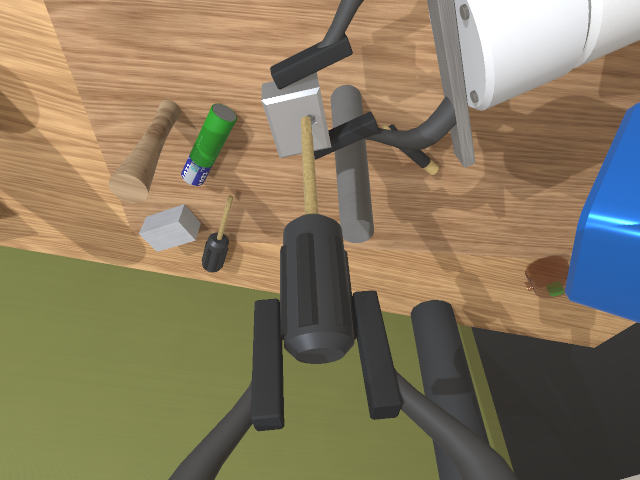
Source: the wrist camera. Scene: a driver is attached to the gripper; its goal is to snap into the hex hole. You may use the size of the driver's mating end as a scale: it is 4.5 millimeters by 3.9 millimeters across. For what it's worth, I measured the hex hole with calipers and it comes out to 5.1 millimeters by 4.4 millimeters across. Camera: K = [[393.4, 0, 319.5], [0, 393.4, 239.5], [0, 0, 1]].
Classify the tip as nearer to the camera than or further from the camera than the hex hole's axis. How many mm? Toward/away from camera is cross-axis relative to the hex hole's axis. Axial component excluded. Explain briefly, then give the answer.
Tip at (306, 119), hex hole at (310, 120)
Gap along the axis ≈ 3.3 mm
Pushed straight in, it lands at (305, 115)
Its miss has a component of 5.5 px nearer to the camera
Scale that way ≈ 2.24 px/mm
Offset = 5.5 / 2.24 = 2.5 mm
Final answer: Nearer, 2.5 mm

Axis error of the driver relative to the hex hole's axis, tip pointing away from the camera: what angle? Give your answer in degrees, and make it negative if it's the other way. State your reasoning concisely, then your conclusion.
Tip at (306, 119)
50 mm back along its center line: (311, 218)
If it were straight, that would be at (316, 201)
The difference has a component of 18.2 px further from the camera
At about 2.32 px/mm, that's 18.2 / 2.32 = 7.8 mm
Its tail end leans asin(7.8 / 50) = 9° that way, so its tip points nearer to the camera
Final answer: -9

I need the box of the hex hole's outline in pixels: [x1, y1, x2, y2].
[304, 115, 315, 125]

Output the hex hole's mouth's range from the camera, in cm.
16.9 cm

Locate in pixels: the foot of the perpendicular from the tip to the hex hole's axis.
(310, 124)
